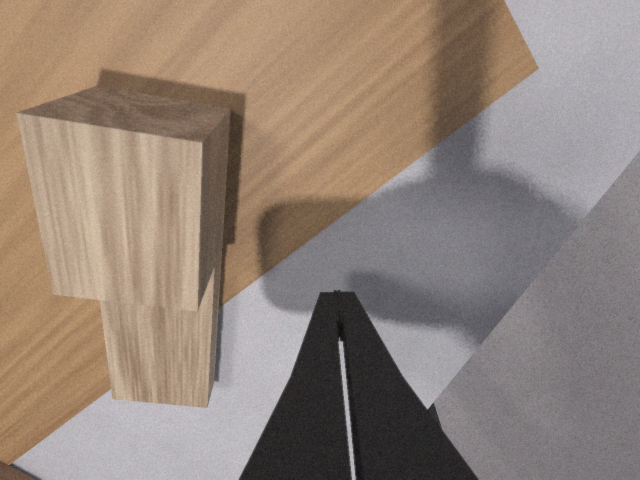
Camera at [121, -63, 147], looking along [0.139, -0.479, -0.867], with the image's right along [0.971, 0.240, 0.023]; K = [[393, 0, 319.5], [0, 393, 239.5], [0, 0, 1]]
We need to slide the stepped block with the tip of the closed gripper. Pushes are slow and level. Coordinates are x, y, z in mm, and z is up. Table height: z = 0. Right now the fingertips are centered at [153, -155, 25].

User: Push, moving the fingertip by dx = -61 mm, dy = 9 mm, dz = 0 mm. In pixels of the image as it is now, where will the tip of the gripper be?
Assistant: [179, 249]

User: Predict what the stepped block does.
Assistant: It slides, and turns counterclockwise by about 15° (seen from above).
